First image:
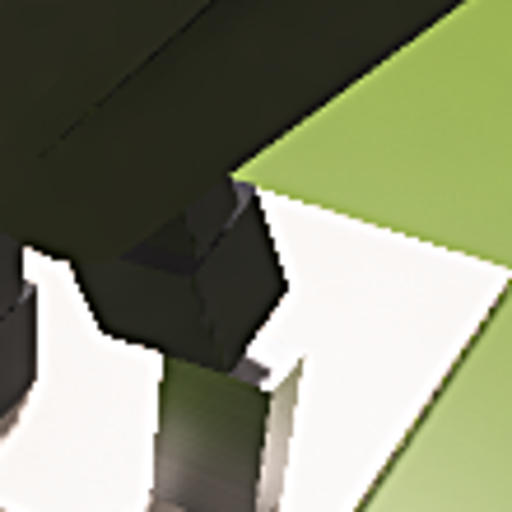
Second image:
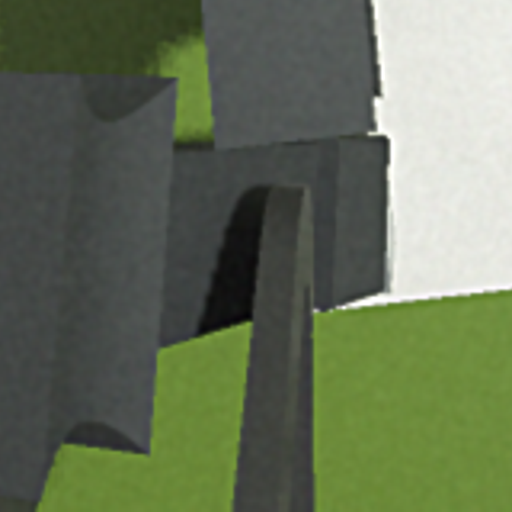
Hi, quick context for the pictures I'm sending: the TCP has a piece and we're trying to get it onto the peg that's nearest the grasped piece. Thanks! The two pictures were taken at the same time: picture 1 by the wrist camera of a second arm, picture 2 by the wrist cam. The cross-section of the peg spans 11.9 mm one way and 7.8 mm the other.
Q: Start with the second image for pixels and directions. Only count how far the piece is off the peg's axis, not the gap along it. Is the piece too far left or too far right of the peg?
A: left

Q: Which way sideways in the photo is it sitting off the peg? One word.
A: left

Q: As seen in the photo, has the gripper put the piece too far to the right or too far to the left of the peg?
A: It has put it too far to the left.

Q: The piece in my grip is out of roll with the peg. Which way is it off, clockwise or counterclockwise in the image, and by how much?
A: Clockwise, by 6°.

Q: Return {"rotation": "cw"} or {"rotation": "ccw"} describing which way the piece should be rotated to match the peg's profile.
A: {"rotation": "ccw"}

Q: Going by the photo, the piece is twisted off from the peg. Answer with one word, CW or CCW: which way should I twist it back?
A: CCW

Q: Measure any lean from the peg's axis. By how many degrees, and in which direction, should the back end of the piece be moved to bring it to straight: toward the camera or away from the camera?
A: 6°, away from the camera

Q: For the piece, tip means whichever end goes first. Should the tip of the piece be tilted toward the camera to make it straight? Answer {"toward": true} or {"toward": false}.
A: {"toward": true}

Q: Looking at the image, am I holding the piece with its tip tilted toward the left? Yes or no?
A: No

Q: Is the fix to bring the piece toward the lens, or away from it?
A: Away from the lens, 4 mm.

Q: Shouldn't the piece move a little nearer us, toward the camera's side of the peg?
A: No

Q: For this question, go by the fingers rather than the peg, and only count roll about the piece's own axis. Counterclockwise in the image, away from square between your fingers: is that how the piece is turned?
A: No

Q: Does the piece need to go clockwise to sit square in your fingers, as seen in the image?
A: No

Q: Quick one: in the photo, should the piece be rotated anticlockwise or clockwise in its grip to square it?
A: It should be rotated anticlockwise in its grip.
